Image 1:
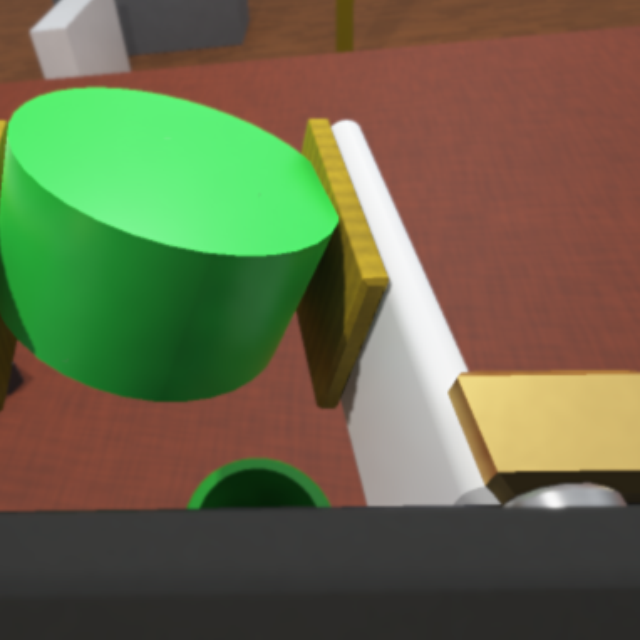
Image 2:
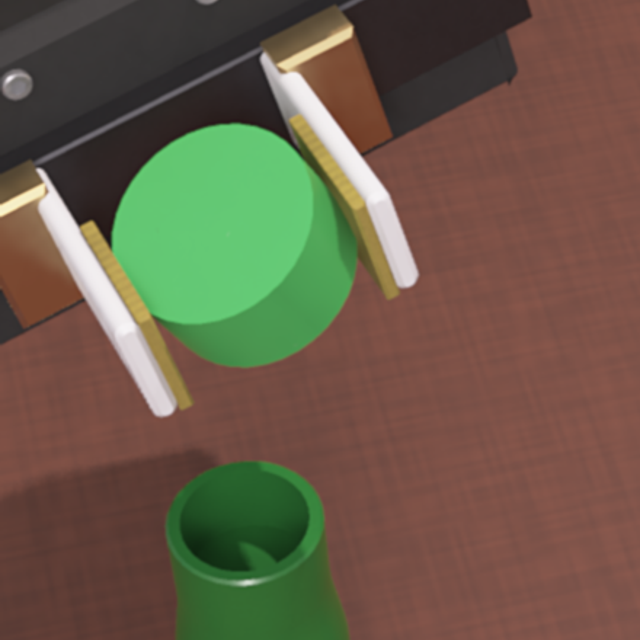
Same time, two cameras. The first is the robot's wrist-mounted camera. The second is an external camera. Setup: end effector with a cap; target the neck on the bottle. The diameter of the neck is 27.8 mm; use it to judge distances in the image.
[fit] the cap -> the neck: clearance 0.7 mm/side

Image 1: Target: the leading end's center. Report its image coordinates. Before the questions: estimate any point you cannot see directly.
[140, 289]

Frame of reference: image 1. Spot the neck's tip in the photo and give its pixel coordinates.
[257, 527]

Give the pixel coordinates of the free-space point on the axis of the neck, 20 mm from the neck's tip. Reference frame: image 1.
[247, 469]

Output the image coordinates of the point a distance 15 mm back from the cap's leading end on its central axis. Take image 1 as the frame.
[172, 177]

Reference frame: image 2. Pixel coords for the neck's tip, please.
[244, 520]

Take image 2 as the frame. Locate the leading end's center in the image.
[260, 270]

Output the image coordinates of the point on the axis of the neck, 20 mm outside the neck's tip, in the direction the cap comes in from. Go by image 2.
[234, 448]

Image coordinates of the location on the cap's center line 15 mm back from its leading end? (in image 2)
[219, 230]

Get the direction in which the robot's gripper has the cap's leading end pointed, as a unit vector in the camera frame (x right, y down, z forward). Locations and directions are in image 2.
[0.28, 0.34, 0.90]

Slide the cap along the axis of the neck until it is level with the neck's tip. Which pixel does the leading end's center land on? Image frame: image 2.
[289, 504]

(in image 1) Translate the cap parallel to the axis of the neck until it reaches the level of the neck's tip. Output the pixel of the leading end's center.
[211, 528]

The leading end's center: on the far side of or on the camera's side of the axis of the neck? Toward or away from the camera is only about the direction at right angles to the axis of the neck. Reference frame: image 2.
Far side

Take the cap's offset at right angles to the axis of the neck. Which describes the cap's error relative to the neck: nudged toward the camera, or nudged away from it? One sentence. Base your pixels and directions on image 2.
It's nudged away from the camera.

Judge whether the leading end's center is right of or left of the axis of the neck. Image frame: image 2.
Right

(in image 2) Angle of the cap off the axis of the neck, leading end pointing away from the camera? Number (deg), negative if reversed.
+14

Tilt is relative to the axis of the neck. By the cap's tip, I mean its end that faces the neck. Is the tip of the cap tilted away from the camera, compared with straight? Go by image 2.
Yes

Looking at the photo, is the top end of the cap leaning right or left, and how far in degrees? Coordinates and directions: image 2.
Left, 21°

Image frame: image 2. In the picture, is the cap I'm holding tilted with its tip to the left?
No

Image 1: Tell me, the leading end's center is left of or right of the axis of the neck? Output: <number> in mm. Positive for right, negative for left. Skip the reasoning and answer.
-8.2

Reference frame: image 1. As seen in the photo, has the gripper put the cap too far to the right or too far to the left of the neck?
It has put it too far to the left.
